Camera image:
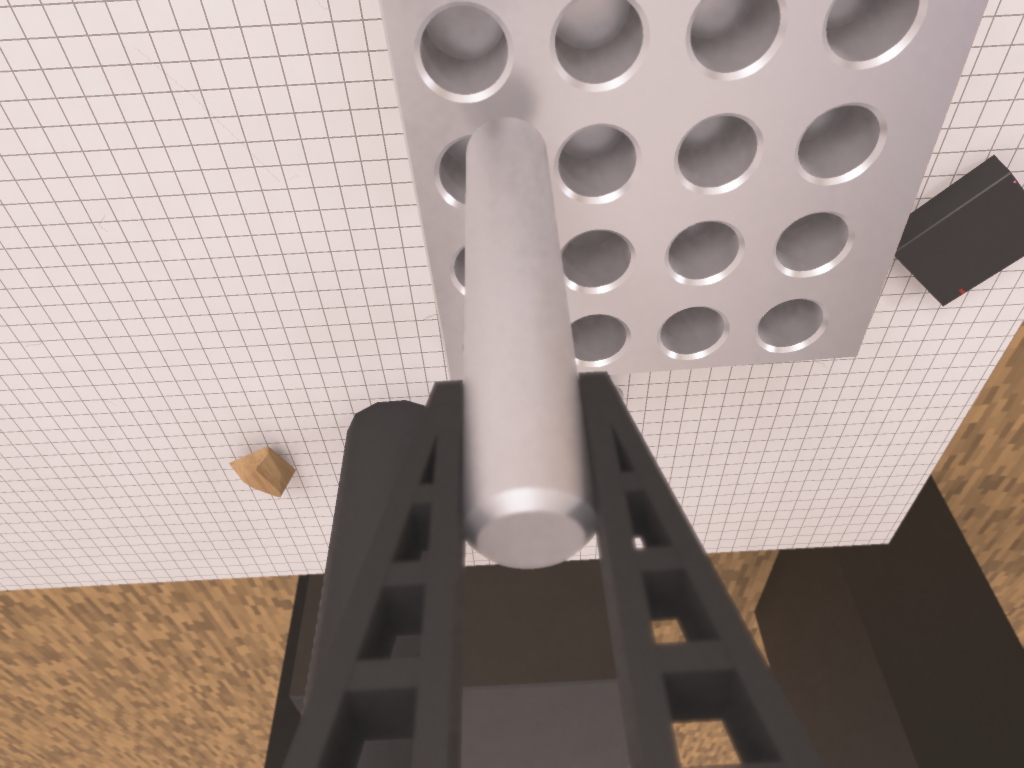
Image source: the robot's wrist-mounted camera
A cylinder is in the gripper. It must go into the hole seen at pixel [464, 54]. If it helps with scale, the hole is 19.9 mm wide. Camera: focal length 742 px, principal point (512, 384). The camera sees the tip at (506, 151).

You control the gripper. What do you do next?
Shift the cylinder 9.1 mm to the left and 17.9 mm toward the viewer. Then push it straight in.
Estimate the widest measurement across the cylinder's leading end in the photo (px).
63 px
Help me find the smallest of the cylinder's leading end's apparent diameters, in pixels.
57 px
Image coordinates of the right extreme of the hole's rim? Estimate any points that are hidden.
(508, 53)
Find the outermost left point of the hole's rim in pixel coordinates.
(419, 55)
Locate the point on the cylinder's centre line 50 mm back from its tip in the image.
(514, 287)
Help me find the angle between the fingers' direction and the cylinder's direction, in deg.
7.5 deg
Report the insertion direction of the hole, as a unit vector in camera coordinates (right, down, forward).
[-0.04, -0.72, 0.69]
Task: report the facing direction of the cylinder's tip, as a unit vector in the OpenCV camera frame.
[-0.04, -0.72, 0.69]
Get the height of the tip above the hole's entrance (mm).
10.8 mm
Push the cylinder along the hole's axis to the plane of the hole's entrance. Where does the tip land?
(504, 128)
